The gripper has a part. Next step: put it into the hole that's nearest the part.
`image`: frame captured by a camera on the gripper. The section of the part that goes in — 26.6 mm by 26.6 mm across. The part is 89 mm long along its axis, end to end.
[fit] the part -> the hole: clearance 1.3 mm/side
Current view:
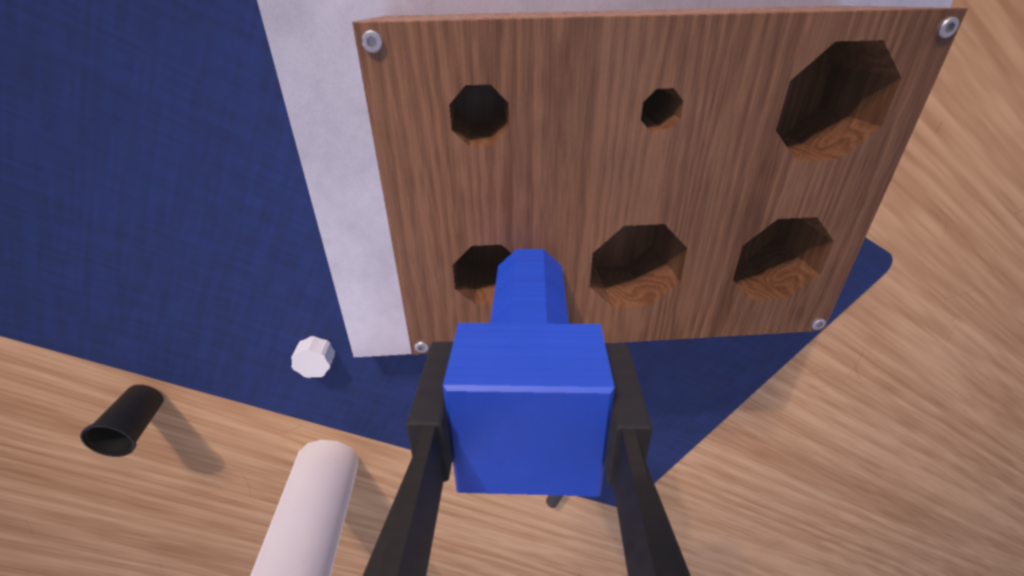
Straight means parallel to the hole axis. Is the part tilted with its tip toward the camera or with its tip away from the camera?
It's tilted 3° with its tip away from the camera.
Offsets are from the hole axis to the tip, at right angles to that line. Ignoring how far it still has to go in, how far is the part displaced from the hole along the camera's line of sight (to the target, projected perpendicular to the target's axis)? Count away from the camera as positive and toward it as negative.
+2.3 mm
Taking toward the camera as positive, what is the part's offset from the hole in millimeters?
-2.3 mm
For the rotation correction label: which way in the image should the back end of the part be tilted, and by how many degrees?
Right, 6°
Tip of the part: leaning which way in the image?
Right
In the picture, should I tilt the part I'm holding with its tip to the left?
Yes
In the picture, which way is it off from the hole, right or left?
right
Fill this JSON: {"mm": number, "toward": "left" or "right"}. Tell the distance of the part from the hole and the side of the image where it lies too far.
{"mm": 17.6, "toward": "right"}
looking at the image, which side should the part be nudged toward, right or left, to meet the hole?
left
